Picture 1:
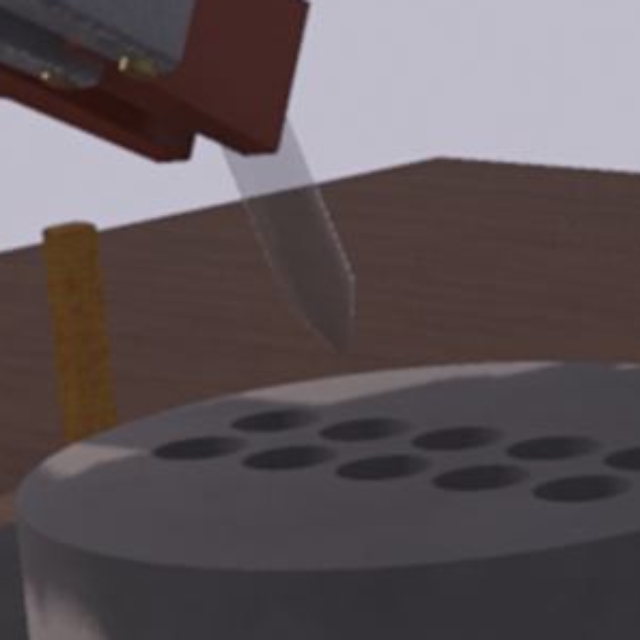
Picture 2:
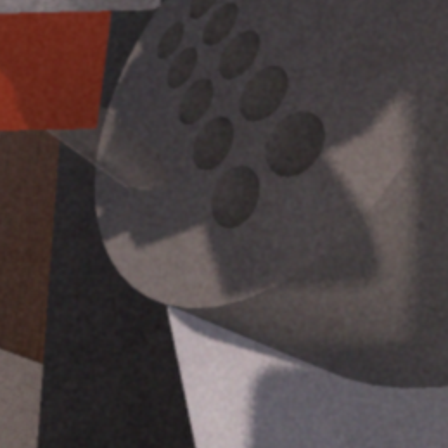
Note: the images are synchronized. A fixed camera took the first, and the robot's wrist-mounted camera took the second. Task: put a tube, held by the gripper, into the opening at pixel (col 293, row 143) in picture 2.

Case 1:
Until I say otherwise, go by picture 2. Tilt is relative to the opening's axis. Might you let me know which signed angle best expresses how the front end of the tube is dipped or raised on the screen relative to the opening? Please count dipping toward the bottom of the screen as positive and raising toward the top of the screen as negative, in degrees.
+10°
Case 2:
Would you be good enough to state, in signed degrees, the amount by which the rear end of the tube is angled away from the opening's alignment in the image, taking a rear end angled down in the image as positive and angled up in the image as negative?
-10°
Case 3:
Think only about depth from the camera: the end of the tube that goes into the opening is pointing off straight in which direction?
Away from the camera
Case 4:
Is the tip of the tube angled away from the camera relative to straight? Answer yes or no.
yes
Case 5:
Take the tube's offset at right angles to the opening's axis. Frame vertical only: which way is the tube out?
Toward the bottom
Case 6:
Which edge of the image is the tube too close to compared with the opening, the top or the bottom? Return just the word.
bottom
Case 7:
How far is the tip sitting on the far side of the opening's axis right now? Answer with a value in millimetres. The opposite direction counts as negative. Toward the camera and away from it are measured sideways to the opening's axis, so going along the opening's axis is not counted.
18.3
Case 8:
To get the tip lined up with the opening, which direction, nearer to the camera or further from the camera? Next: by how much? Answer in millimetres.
18.3 mm nearer
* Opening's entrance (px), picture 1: [200, 448]
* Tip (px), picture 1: [343, 347]
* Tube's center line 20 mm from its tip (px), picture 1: [294, 229]
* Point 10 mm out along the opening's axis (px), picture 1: [193, 381]
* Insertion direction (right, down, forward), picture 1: [0.04, 0.98, 0.21]
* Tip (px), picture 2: [163, 185]
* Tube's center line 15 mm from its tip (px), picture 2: [122, 154]
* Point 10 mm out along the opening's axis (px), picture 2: [252, 122]
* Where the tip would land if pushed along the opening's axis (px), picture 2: [198, 201]
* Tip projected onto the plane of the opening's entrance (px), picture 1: [348, 409]
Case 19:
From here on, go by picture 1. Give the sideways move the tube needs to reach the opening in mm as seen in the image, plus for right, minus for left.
-21.9 mm
